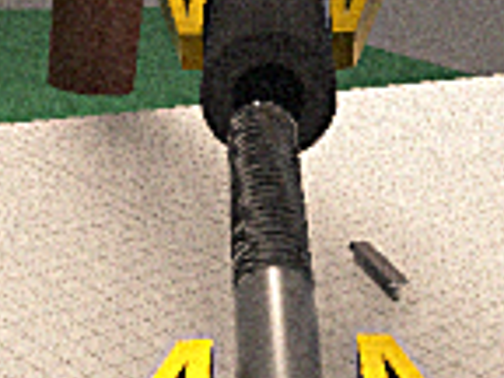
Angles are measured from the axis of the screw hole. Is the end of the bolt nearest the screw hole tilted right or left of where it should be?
left
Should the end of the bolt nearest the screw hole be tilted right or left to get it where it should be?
right
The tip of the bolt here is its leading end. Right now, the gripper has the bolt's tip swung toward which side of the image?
Left
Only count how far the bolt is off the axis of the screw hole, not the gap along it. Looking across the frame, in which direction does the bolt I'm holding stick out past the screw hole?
To the left.
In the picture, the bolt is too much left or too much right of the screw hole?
Too much left
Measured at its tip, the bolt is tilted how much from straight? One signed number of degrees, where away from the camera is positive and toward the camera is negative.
-10.8°
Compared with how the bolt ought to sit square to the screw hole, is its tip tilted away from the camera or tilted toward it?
Toward it
